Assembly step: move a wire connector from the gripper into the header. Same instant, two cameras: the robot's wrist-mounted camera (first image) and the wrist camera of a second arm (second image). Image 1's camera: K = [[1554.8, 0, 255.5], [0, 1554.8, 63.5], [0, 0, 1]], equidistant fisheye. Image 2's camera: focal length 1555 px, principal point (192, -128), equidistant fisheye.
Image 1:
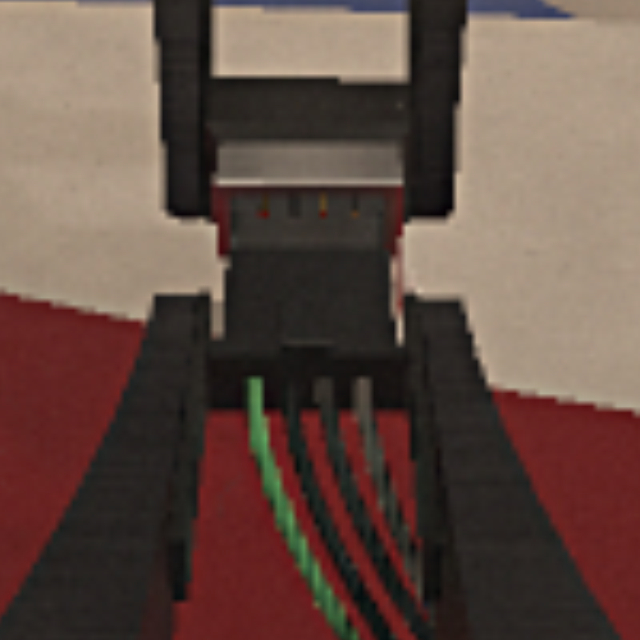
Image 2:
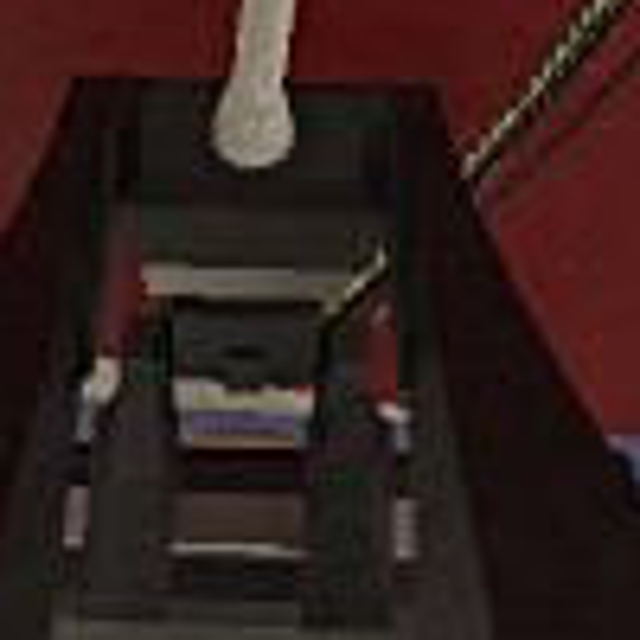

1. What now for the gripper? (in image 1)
It's lined up and straight, so guide it straight in.
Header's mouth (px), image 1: (309, 222)
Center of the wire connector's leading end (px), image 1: (308, 271)
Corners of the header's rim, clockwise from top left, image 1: (229, 195), (388, 196), (386, 249), (230, 248)
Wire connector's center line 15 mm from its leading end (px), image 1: (307, 361)
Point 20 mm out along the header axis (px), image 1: (308, 333)
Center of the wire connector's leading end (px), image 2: (247, 293)
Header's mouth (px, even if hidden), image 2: (249, 255)
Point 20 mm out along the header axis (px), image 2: (246, 332)
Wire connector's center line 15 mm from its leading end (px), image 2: (245, 346)
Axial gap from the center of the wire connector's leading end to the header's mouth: 9.3 mm
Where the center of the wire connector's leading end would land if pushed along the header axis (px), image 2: (248, 254)
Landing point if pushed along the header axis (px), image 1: (308, 223)
